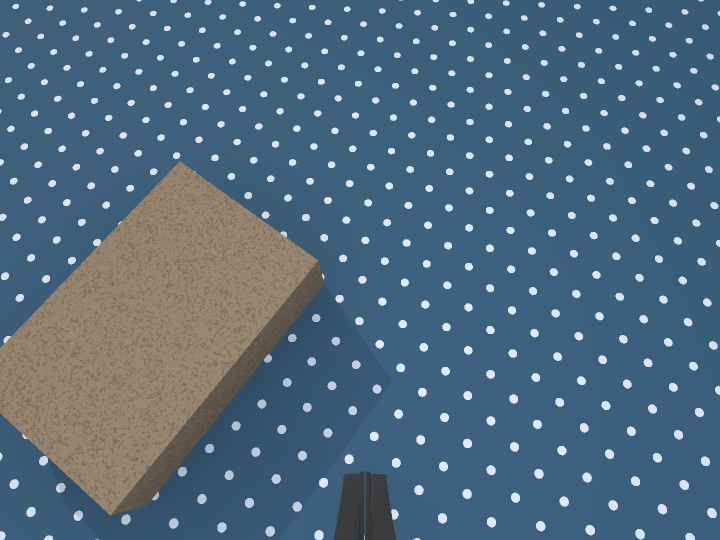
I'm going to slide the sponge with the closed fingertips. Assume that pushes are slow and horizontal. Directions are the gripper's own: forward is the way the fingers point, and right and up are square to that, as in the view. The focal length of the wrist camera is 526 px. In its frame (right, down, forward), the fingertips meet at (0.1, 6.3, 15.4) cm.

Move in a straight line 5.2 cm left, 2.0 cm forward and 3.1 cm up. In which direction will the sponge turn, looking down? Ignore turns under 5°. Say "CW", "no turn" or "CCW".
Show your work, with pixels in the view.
The push goes from (364, 484) to (200, 358).
In the view, it goes mostly left.
The center of mass is at (164, 328). Projected to the push's height, it's at (159, 325).
The push's line passes through the center of mass.
Pushing left, through the center of mass, slides it with almost no turn.
Answer: no turn
